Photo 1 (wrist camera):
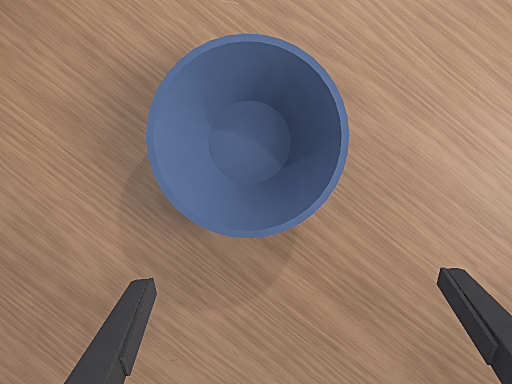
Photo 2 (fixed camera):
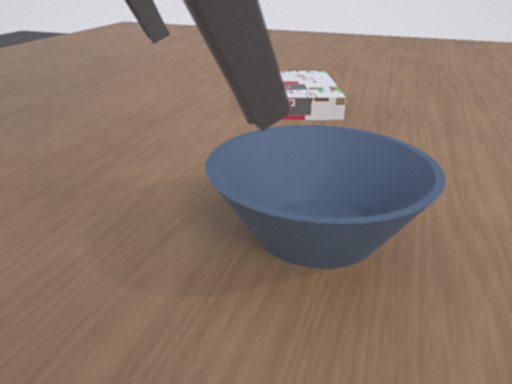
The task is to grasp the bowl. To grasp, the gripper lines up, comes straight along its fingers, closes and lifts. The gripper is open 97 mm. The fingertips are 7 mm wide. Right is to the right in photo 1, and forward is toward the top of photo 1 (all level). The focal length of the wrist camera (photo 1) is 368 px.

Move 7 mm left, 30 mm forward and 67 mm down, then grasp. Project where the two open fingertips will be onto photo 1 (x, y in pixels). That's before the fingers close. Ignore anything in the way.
(178, 189) and (364, 182)

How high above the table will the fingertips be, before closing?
12 mm

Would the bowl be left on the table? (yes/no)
yes

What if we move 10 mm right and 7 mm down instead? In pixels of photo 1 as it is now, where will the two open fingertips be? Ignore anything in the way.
(187, 280) and (456, 270)

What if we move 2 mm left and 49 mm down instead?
(179, 254) and (383, 246)

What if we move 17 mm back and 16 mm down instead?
(167, 315) and (417, 307)

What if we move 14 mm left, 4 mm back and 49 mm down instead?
(156, 262) and (359, 255)

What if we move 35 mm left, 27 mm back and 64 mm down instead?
(126, 298) and (310, 292)

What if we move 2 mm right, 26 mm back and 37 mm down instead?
(183, 317) and (400, 309)

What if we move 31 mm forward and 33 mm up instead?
(116, 204) and (504, 189)
